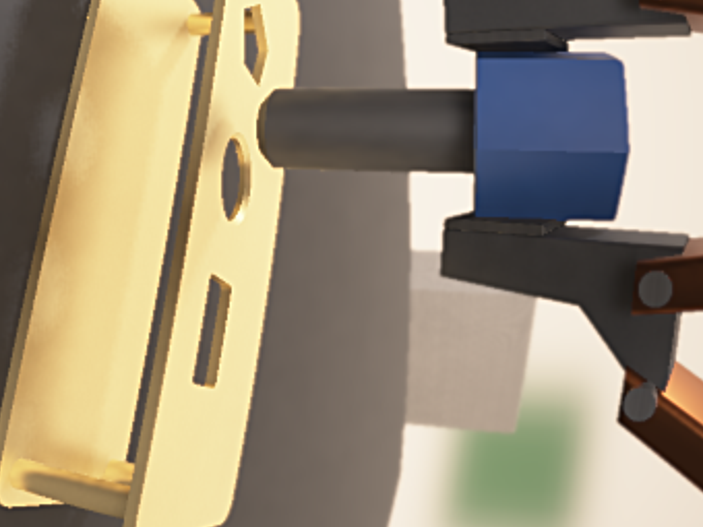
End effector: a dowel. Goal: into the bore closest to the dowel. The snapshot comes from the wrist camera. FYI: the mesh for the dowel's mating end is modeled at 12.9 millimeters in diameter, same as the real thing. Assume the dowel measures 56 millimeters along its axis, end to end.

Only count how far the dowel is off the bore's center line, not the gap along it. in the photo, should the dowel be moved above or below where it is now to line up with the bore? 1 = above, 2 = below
2

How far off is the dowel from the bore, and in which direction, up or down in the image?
8.4 mm up

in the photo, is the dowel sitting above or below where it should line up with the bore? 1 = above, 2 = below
1
